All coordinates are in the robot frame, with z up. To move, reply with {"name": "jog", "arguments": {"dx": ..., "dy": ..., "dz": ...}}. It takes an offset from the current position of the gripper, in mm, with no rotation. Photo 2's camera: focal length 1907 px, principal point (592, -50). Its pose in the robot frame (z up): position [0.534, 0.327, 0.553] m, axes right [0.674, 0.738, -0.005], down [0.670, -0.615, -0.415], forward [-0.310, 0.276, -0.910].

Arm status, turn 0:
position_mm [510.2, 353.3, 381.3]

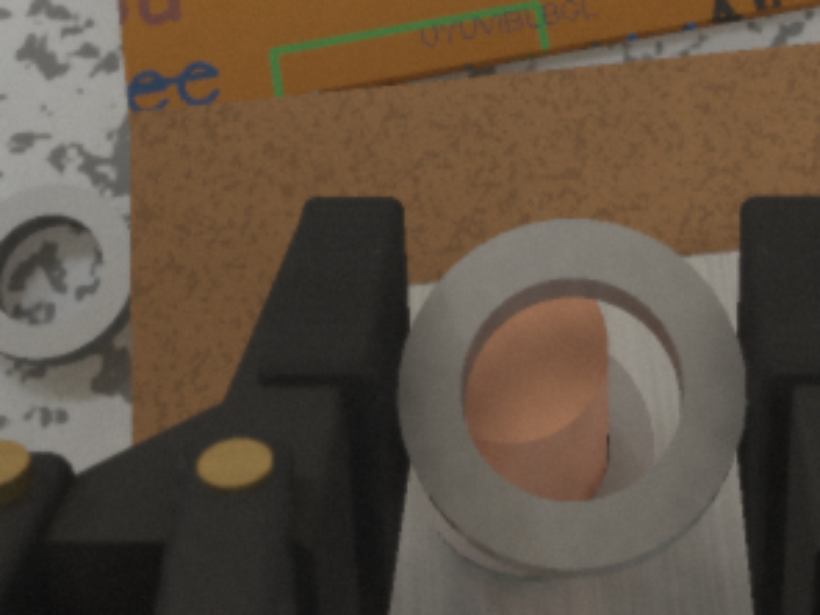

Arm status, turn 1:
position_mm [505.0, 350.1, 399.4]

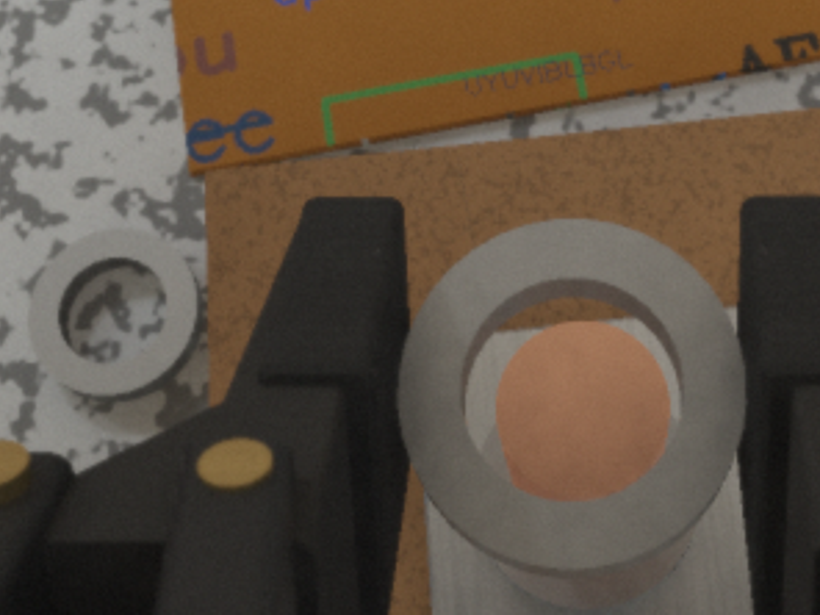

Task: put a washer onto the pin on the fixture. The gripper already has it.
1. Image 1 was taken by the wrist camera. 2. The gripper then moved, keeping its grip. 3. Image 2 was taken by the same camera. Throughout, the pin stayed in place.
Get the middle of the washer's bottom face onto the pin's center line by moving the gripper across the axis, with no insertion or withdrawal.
{"name": "jog", "arguments": {"dx": -3.5, "dy": 3.9, "dz": 0.0}}
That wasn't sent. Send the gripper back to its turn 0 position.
{"name": "jog", "arguments": {"dx": 5.2, "dy": 3.2, "dz": -18.1}}
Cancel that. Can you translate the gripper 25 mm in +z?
{"name": "jog", "arguments": {"dx": 0.0, "dy": 0.0, "dz": 25.0}}
